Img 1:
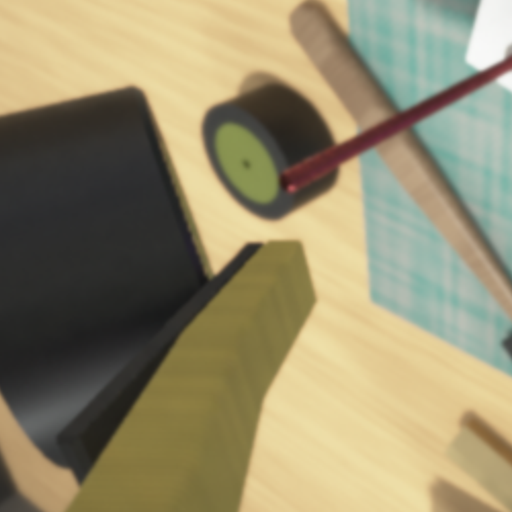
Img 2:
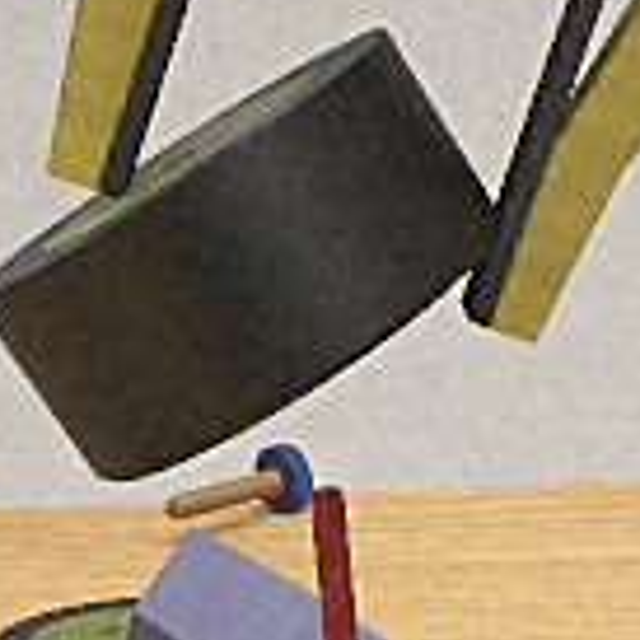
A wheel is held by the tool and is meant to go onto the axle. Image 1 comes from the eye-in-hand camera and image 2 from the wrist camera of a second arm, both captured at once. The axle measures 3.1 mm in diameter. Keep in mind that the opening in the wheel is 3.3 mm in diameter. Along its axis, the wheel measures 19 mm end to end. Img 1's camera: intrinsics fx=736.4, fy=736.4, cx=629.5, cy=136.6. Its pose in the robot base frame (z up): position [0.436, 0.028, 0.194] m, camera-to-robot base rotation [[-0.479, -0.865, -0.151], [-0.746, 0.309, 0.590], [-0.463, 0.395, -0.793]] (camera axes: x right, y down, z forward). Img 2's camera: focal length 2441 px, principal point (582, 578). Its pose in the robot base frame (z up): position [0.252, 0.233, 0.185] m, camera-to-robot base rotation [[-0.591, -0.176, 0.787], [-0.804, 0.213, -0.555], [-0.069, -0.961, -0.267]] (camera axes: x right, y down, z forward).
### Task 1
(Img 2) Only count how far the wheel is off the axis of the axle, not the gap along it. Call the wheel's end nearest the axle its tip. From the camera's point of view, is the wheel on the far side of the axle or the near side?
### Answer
The near side

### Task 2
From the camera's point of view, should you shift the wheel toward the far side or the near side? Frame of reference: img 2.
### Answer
The far side
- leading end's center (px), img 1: (198, 238)
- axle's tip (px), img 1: (283, 184)
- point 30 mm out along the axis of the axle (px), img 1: (55, 306)
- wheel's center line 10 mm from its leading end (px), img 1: (108, 268)
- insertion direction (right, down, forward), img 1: [0.46, -0.40, 0.79]
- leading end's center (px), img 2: (302, 348)
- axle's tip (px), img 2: (326, 488)
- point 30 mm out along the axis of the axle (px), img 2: (292, 148)
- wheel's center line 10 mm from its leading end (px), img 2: (237, 251)
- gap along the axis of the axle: 13 mm
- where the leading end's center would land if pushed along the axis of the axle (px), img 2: (316, 493)
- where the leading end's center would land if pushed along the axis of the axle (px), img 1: (282, 193)

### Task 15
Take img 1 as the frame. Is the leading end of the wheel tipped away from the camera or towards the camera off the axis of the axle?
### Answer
towards

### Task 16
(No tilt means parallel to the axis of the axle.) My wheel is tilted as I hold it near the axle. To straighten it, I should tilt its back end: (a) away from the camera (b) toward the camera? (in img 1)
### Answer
b

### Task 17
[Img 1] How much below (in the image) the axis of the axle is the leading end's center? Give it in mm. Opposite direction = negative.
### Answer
+1
